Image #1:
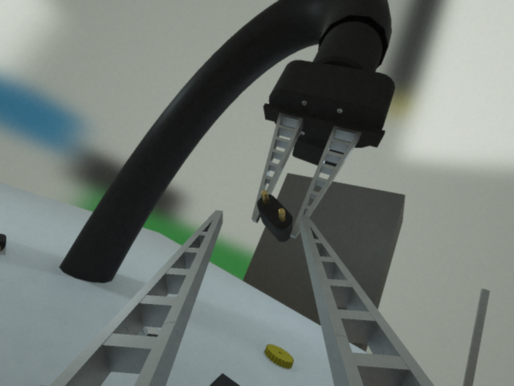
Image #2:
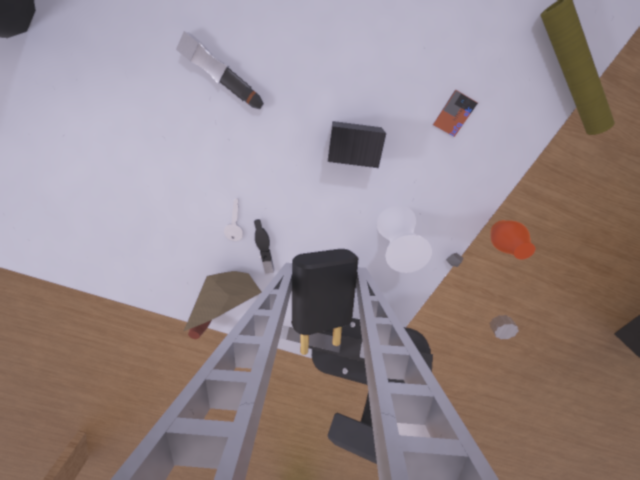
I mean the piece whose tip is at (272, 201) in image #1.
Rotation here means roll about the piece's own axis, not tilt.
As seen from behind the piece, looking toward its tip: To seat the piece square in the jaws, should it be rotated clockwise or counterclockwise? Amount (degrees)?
27° clockwise
